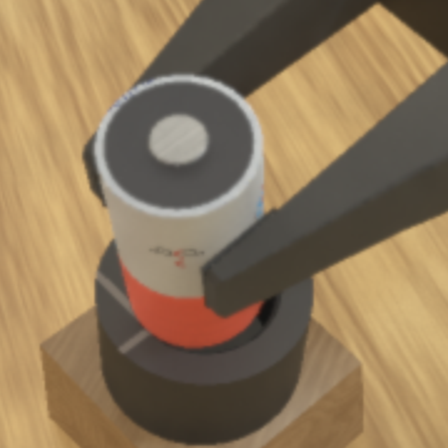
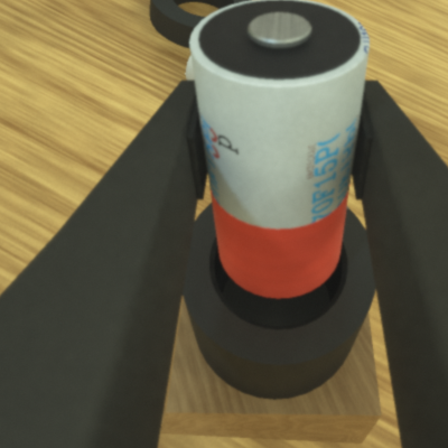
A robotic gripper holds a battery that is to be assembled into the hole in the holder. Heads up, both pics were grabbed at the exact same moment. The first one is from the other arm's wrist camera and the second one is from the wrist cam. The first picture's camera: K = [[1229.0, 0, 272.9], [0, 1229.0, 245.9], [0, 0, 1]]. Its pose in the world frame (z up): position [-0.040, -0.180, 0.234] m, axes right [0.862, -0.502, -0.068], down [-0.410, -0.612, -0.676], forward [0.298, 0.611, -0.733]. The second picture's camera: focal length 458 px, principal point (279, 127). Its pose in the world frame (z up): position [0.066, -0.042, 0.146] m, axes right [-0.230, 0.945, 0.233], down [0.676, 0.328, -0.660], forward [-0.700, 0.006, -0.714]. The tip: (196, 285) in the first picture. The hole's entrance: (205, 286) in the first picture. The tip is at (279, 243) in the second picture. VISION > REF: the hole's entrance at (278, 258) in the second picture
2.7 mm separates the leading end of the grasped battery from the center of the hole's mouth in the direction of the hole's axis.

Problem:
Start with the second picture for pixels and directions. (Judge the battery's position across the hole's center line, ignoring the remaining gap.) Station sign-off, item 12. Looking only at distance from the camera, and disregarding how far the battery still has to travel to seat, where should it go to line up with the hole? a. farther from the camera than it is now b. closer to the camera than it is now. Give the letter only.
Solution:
b
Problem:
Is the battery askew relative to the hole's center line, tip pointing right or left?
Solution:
right
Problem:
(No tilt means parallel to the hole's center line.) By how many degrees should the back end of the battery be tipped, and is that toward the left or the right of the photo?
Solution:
2°, toward the right.
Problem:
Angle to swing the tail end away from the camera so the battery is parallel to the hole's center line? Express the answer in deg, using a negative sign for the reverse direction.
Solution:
-7
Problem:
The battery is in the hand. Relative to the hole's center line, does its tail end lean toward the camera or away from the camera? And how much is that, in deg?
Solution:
away, 7°
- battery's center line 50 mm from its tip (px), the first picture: (178, 143)
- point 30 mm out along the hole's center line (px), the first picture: (209, 193)
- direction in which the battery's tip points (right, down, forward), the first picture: [0.00, 0.47, 0.89]
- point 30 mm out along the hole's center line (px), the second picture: (284, 174)
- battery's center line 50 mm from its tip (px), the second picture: (279, 33)
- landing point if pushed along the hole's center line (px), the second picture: (279, 249)
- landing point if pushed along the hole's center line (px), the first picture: (196, 292)
